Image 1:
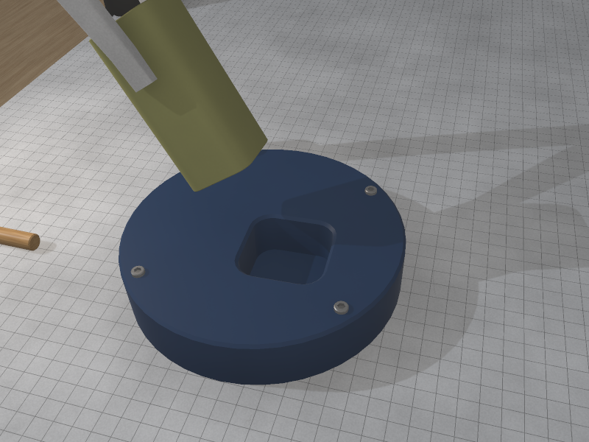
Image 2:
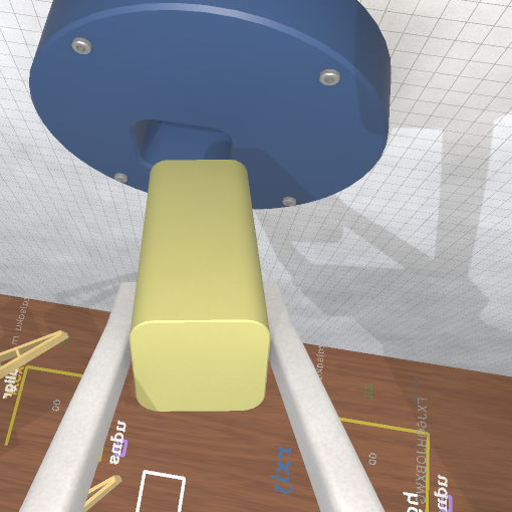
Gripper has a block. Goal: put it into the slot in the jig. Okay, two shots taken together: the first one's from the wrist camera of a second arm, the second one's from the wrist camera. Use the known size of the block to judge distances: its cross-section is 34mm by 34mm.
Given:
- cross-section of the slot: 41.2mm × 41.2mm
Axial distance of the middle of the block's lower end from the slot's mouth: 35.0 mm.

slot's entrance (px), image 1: [286, 246]
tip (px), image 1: [231, 165]
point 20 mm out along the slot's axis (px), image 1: [284, 215]
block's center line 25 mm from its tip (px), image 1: [201, 119]
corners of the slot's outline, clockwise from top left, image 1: [258, 213], [337, 225], [319, 285], [232, 270]
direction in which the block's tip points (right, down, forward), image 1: [0.51, 0.79, 0.34]
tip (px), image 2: [198, 201]
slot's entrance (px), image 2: [183, 151]
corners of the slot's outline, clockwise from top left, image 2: [130, 118], [233, 132], [229, 179], [141, 167]
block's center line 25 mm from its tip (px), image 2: [199, 243]
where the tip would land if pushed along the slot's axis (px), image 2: [213, 118]
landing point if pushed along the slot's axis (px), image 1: [238, 221]
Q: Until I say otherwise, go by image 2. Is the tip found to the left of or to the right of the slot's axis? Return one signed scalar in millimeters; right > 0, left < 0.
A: 10
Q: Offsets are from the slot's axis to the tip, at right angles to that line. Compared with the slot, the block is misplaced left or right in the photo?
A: Right
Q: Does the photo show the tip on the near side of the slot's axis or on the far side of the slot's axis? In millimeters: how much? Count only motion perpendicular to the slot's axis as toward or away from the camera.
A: 30 mm to the near side
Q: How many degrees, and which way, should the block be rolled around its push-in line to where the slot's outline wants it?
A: 2° clockwise.
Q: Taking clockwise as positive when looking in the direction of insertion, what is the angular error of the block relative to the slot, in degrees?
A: -2°
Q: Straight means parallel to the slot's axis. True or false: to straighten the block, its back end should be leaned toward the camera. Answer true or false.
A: false
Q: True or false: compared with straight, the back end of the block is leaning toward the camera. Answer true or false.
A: true
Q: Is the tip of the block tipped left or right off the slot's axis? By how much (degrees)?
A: 5° left
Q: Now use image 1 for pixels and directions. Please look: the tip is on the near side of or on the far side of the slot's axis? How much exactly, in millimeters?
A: 22 mm to the far side
